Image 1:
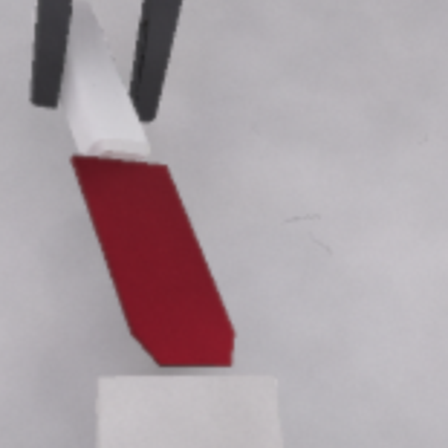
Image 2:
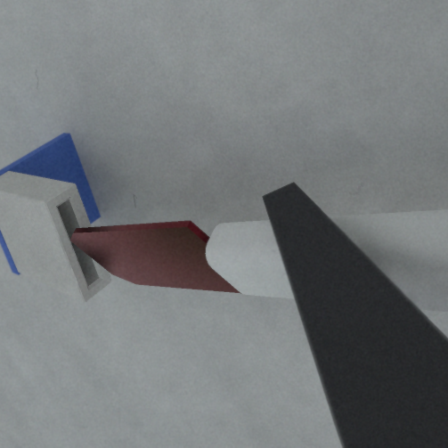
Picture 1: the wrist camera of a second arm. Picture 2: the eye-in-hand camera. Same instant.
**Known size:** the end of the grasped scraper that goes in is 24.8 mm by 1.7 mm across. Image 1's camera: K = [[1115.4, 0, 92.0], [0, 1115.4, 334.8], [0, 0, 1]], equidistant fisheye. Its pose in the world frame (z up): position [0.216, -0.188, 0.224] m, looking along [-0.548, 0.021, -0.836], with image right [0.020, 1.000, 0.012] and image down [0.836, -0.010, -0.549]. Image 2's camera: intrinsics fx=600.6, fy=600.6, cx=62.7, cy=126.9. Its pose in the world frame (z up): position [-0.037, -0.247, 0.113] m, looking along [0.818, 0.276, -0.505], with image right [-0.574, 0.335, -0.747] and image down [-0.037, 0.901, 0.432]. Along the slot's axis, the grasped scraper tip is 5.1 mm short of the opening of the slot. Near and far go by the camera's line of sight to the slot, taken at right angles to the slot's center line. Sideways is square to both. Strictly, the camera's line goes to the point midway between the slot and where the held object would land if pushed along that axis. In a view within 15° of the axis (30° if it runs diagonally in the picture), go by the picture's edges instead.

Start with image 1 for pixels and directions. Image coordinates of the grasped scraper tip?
(196, 365)

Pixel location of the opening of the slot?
(184, 390)

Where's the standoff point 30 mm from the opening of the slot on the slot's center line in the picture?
(175, 268)

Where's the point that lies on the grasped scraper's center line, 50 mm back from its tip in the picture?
(126, 181)

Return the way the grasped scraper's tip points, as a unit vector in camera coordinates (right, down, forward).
[0.26, 0.81, -0.52]

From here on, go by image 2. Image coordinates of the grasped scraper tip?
(92, 256)

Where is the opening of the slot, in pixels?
(80, 243)

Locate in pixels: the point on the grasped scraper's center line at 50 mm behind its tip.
(209, 258)

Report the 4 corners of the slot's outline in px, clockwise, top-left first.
(58, 207), (70, 199), (100, 278), (89, 287)

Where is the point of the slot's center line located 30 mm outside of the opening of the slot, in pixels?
(150, 266)

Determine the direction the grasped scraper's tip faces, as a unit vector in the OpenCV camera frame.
[-0.47, 0.18, 0.87]

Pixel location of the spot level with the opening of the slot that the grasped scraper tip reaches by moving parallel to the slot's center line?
(81, 252)

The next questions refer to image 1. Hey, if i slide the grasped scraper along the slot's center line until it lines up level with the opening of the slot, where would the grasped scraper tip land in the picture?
(198, 387)

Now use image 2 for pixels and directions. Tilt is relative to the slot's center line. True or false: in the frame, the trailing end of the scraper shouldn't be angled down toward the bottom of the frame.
False

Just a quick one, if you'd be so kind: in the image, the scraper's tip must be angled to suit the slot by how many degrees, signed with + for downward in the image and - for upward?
-9°

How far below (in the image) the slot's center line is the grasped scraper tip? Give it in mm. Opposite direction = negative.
2.4

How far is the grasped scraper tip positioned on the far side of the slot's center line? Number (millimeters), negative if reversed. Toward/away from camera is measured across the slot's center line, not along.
1.4

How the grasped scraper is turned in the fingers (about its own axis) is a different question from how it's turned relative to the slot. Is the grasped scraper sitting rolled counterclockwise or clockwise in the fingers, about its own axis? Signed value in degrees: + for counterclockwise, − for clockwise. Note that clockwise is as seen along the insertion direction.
10

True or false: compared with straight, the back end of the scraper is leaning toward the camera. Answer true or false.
true

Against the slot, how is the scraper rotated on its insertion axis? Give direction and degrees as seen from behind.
Anticlockwise 24°

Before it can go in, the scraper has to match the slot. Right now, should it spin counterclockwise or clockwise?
clockwise
